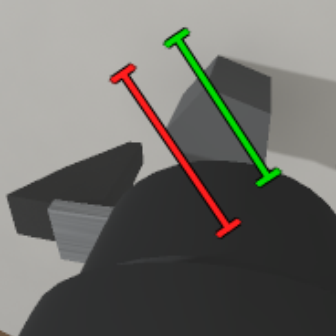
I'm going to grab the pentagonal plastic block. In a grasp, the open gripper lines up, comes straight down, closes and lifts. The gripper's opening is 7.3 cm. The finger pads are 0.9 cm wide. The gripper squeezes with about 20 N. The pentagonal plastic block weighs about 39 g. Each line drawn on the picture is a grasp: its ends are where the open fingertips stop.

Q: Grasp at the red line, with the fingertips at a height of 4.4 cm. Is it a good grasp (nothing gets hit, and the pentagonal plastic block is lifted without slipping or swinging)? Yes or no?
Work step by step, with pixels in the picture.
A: Open fingertips: (122, 73) and (228, 228)
Way in: clear.
Between the pads: nothing. They close 0.3 cm short of it.
Answer: No
